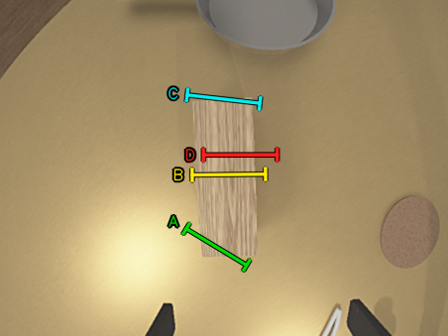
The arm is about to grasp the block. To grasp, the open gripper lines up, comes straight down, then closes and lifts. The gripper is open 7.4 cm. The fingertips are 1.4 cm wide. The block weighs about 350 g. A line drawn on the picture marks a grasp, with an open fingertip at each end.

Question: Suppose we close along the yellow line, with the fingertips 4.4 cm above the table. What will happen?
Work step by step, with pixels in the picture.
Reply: Open fingertips: (192, 174) and (265, 174)
Way in: clear.
The fingers overlap it by 3.3 cm from their tips.
Width at the pads: 5.2 cm
Once gripped, the pads press on it head-on.
Weight: about 350 g
Center of mass: (227, 176), 0.3 cm horizontally from the middle of where it's gripped
The pads can hold that.
Answer: It's held firmly, and lifts cleanly.
